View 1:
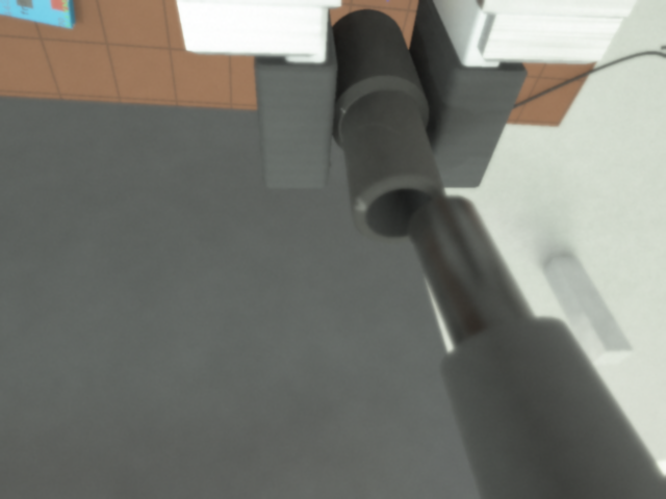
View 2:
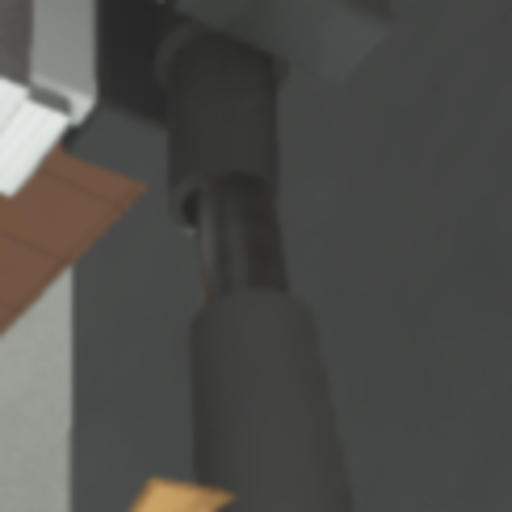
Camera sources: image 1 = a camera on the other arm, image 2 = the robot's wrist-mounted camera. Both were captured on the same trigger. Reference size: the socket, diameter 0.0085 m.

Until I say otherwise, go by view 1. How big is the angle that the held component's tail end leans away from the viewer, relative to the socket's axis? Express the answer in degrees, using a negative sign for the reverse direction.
3

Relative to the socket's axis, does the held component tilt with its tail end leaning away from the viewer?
yes

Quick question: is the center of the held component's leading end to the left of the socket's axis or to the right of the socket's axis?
right

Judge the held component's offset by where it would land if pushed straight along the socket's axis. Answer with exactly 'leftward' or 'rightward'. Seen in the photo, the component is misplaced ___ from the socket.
rightward

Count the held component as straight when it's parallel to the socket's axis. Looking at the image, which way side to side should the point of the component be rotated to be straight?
Right

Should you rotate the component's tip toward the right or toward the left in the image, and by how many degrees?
Toward the right, 7°

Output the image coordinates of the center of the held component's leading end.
[440, 219]

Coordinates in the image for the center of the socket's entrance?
[400, 214]

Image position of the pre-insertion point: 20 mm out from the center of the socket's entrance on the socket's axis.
[434, 367]

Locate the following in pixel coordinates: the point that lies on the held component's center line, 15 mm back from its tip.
[493, 332]

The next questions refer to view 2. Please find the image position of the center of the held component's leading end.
[235, 200]

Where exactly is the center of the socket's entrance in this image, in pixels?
[223, 210]

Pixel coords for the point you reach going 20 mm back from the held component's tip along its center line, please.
[255, 356]

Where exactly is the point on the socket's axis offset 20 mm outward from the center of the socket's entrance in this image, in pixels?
[225, 374]

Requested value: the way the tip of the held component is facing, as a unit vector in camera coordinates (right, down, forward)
[-0.12, -0.86, 0.49]

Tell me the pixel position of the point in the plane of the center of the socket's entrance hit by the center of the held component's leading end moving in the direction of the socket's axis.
[235, 183]

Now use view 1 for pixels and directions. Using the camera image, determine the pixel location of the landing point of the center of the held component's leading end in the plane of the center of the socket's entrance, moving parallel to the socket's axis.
[436, 206]

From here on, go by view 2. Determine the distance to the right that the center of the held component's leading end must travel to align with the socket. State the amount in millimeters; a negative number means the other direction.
-1.2

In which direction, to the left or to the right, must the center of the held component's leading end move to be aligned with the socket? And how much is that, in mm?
1.2 mm left
